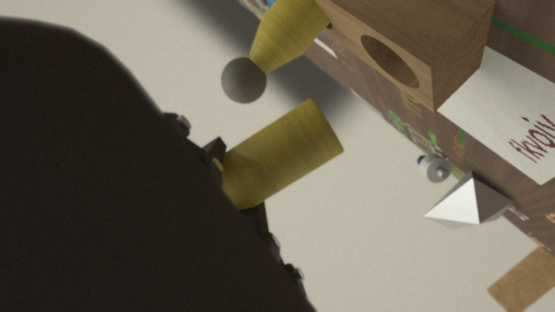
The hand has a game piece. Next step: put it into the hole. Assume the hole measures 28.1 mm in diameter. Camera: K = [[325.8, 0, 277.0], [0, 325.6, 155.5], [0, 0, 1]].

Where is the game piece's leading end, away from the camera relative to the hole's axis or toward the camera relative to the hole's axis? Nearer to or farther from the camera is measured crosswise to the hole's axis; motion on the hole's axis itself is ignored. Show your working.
Leading end at [327, 124], hole at [388, 62]
Gap along the axis ≈ 31.6 mm
Pushed straight in, it lands at [390, 57]
Its miss has a component of 4.6 px toward the camera
Scale that way ≈ 0.77 px/mm
Offset = 4.6 / 0.77 = 6.0 mm
Answer: toward

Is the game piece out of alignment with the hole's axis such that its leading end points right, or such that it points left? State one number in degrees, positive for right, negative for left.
15

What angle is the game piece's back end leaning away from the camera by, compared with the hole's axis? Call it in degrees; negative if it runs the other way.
-4
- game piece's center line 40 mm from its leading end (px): [236, 181]
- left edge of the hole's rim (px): [360, 36]
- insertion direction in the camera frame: [0.67, -0.72, -0.17]
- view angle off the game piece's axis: 86°
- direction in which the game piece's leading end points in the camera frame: [0.84, -0.53, -0.11]
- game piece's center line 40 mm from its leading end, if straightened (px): [255, 201]
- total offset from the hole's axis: 6.1 mm
